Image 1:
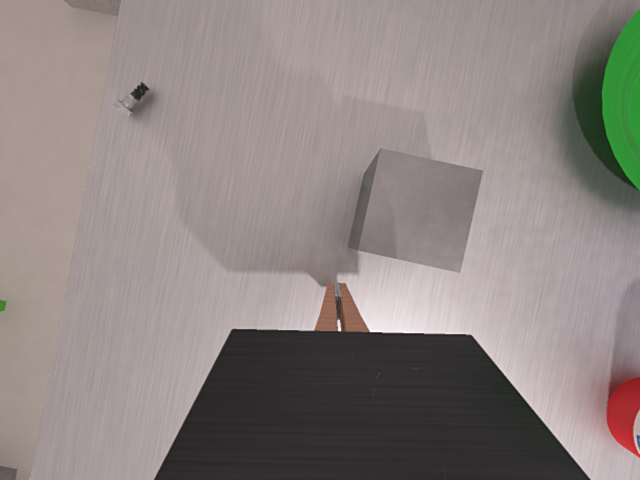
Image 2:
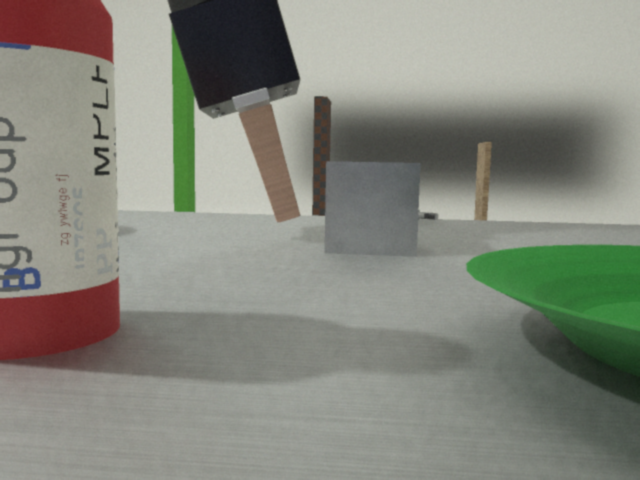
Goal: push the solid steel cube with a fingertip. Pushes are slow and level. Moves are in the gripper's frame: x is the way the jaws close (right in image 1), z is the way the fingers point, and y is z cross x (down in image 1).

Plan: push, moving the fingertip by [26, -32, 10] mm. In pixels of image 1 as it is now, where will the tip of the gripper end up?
[381, 238]

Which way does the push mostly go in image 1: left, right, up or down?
up

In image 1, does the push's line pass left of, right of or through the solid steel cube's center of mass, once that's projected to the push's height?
Through it

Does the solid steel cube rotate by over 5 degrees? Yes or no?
No

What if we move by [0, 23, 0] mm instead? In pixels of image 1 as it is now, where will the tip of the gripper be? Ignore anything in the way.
[334, 326]

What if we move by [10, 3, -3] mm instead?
[353, 300]

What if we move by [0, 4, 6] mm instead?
[335, 294]
